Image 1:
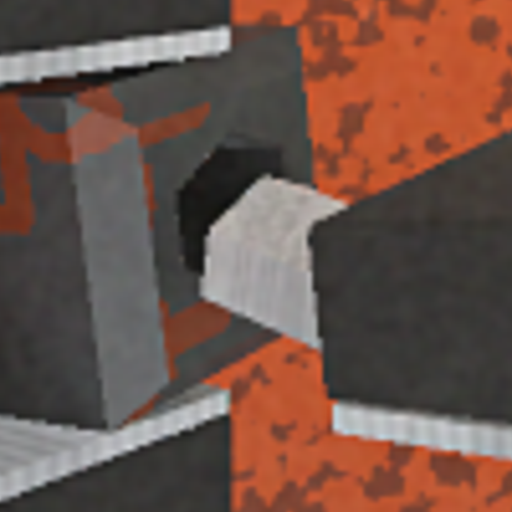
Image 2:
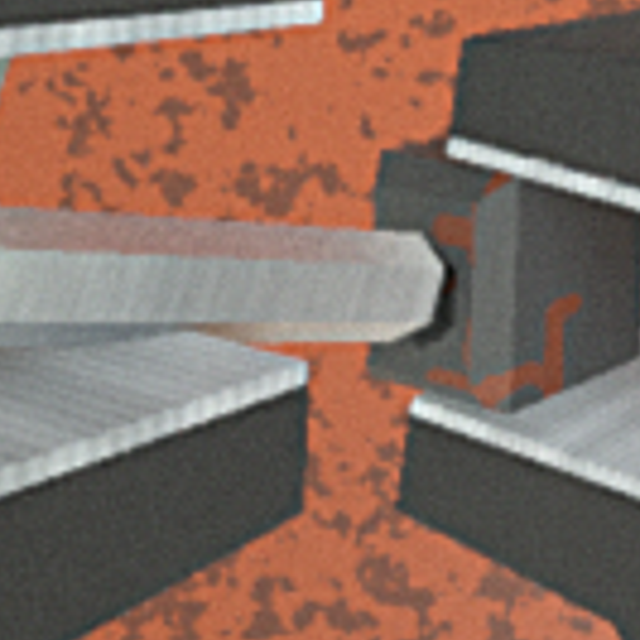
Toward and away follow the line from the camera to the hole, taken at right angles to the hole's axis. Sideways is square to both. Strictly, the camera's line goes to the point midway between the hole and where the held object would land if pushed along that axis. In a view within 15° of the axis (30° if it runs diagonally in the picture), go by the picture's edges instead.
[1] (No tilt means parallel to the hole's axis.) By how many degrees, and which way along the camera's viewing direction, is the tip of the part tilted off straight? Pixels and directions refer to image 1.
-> 6° toward the camera
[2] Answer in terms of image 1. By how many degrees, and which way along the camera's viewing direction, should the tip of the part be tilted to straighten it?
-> 6° away from the camera
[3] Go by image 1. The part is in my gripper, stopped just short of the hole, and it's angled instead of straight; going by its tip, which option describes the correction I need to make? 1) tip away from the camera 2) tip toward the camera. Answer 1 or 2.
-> 1
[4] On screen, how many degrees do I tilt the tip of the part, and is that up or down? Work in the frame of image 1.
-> 15°, down
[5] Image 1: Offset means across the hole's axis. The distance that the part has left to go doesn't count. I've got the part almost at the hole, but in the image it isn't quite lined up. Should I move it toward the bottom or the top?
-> top
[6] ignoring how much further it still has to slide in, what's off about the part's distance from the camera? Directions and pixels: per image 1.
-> it's too close
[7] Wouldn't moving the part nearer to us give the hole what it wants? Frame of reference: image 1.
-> No
